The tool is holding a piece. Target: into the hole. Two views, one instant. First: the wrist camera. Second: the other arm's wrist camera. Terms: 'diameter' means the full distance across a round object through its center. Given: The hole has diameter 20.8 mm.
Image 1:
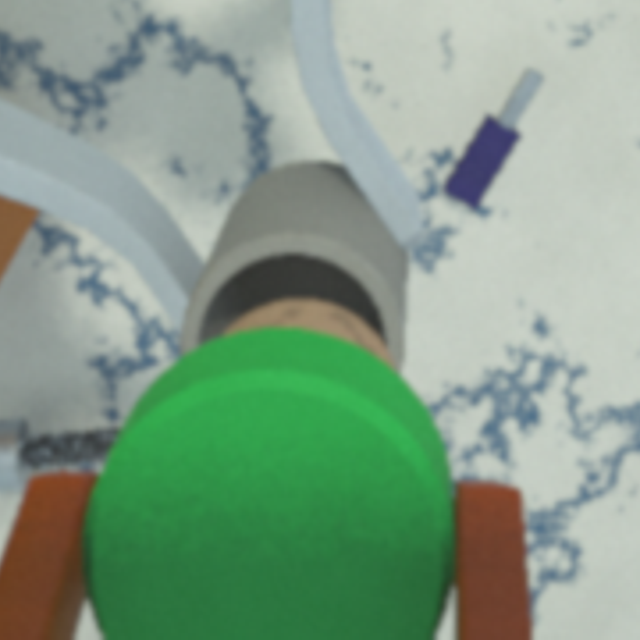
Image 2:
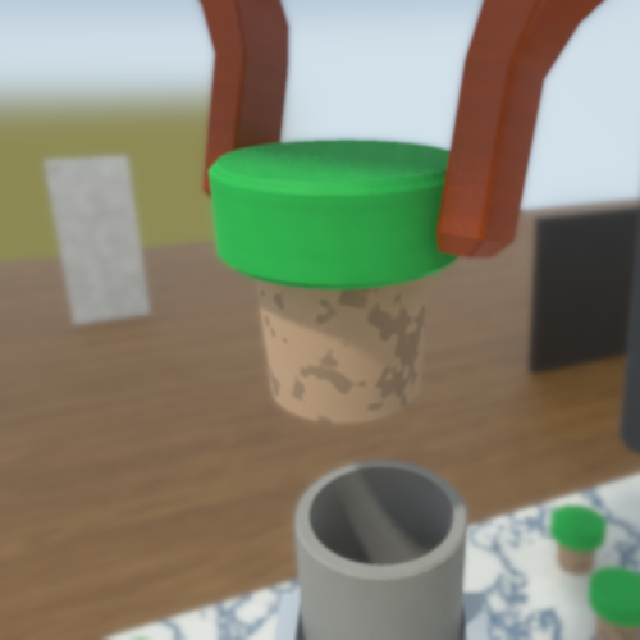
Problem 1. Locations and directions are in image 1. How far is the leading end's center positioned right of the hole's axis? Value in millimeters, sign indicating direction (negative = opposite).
2

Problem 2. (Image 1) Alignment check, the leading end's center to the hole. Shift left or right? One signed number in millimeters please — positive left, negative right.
2
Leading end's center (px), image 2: (346, 382)

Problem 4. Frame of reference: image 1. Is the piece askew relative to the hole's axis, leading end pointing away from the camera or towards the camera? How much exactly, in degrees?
0 degrees
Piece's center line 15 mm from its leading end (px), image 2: (343, 271)
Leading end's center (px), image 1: (300, 399)
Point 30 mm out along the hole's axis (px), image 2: (381, 321)
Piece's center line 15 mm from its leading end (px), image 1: (284, 476)
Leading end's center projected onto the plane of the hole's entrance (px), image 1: (317, 311)
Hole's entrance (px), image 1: (292, 346)
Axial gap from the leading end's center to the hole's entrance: 22 mm

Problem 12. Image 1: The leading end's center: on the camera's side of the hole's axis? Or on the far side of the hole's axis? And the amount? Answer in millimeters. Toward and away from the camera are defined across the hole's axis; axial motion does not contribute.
4 mm to the camera's side

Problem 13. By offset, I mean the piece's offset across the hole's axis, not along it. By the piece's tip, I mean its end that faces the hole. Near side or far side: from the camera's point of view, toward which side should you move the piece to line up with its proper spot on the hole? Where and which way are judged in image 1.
Far side
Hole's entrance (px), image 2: (381, 511)
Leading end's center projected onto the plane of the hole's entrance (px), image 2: (349, 519)
